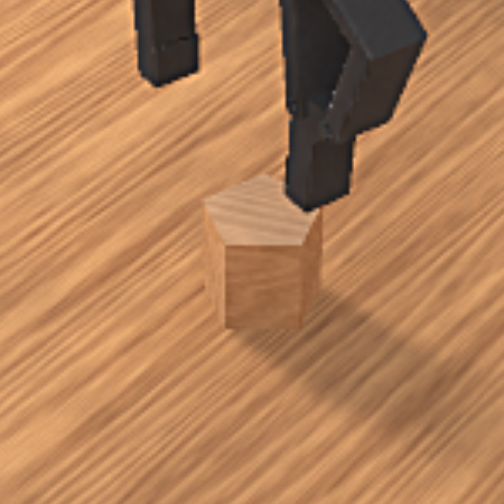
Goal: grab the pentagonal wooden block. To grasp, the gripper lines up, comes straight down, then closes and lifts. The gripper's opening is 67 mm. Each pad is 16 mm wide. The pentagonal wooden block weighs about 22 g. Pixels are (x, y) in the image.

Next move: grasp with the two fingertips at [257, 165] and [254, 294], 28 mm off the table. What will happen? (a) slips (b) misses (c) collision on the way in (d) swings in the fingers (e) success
e
